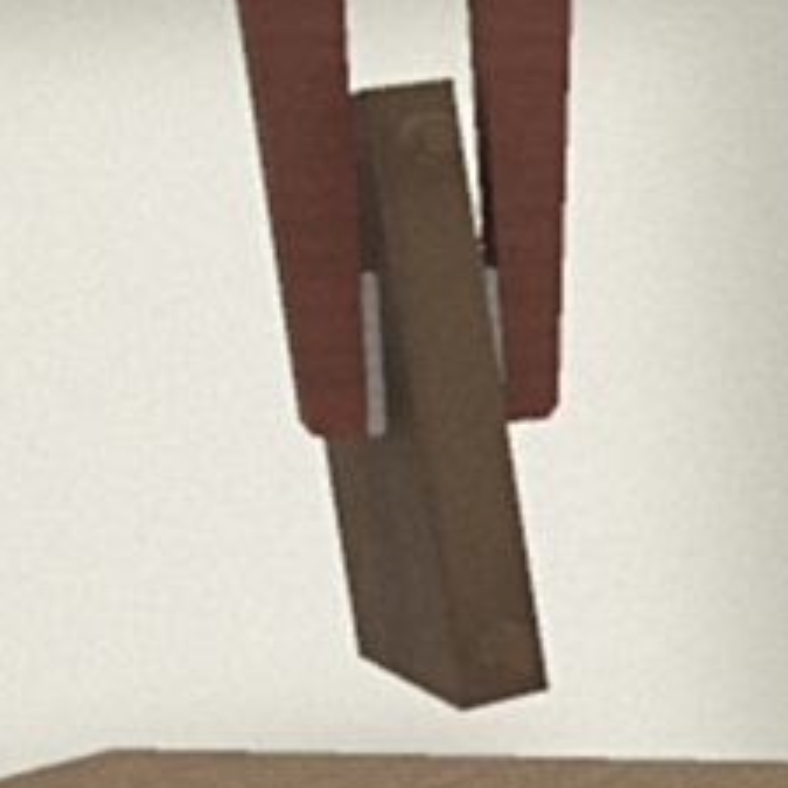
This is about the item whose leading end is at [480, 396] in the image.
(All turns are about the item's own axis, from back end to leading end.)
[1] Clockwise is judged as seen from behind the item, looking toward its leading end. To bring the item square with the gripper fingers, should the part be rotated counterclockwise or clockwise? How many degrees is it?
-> 6° counterclockwise

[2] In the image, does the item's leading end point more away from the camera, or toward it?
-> toward
